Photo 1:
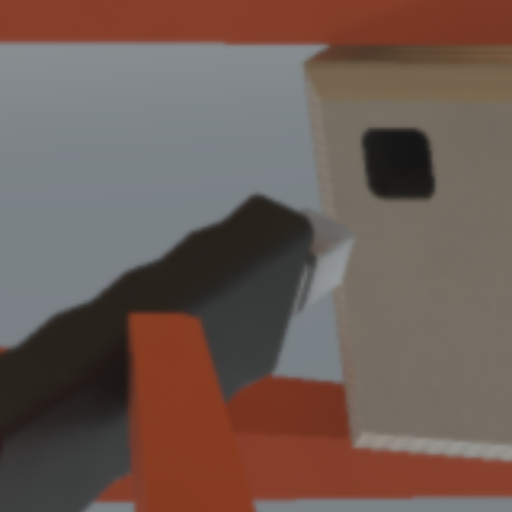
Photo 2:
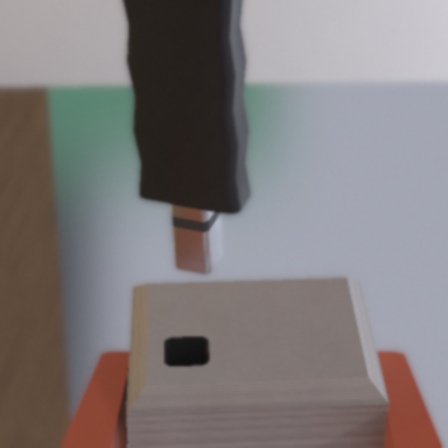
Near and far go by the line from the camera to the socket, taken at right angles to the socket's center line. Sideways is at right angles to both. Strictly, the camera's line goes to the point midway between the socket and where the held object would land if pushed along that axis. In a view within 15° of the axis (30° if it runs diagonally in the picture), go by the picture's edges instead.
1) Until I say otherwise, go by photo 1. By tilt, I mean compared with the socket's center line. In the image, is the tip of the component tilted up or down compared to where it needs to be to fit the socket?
down

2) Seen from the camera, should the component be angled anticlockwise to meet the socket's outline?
Yes

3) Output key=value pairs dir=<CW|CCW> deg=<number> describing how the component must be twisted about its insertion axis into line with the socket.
dir=CCW deg=23.3

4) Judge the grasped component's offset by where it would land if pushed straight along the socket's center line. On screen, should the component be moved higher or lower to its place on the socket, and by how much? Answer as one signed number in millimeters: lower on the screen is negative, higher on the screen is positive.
+1.1 mm

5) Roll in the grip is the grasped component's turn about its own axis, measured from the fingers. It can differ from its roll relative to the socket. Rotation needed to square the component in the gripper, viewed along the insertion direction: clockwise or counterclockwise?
Counterclockwise

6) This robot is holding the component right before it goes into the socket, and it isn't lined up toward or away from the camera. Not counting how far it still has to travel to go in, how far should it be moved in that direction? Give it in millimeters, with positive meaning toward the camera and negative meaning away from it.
+1.0 mm
